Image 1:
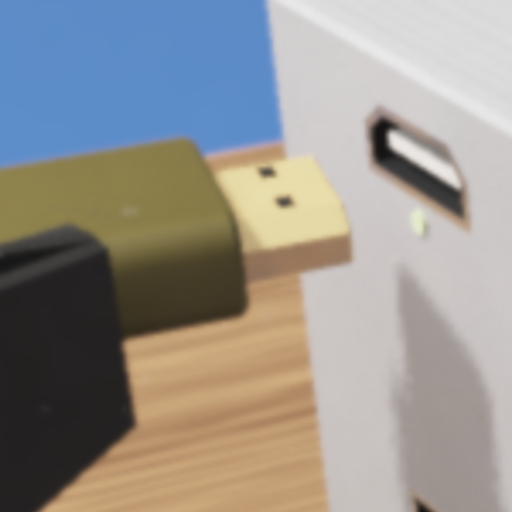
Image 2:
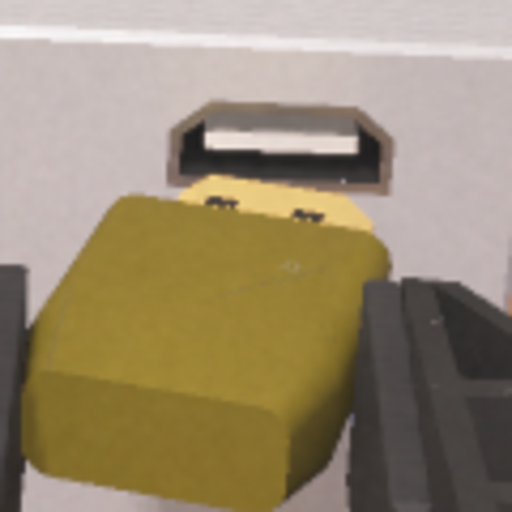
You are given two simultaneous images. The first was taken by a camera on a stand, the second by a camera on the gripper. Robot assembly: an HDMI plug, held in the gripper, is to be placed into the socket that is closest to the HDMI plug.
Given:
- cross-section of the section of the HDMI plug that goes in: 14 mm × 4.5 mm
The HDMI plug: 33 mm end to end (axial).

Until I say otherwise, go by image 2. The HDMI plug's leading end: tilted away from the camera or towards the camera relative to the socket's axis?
Away
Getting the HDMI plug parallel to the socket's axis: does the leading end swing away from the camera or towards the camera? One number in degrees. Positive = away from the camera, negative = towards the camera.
-2
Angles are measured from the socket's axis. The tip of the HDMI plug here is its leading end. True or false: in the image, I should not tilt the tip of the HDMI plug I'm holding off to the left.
False
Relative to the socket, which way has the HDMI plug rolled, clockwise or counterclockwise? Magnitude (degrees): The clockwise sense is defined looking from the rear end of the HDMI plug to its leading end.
0 degrees
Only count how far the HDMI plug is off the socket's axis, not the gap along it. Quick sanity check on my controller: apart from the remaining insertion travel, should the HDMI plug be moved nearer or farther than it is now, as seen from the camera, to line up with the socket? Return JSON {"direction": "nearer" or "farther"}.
{"direction": "nearer"}
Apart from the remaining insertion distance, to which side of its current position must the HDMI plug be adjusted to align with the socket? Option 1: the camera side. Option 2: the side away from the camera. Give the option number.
1
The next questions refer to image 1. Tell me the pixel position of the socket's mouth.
[415, 162]
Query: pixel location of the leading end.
[330, 202]
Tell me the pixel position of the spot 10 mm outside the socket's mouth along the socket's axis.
[307, 196]
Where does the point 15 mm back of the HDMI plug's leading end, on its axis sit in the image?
[143, 237]
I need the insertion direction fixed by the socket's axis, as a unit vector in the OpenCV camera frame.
[0.78, -0.29, 0.56]
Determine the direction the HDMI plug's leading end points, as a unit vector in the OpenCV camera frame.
[0.91, -0.19, 0.37]
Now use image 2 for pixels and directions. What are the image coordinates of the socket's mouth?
[281, 147]
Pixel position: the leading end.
[276, 212]
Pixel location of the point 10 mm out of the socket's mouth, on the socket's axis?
[285, 208]
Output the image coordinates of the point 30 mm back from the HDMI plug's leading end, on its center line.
[165, 418]
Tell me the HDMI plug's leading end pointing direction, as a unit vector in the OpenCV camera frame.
[0.26, -0.43, 0.86]
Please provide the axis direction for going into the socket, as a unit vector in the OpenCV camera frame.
[0.01, -0.47, 0.88]
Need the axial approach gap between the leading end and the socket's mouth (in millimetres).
7.8 mm
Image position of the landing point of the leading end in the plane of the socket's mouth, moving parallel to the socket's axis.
[273, 164]
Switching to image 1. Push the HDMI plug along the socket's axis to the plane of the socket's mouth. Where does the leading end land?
[414, 176]
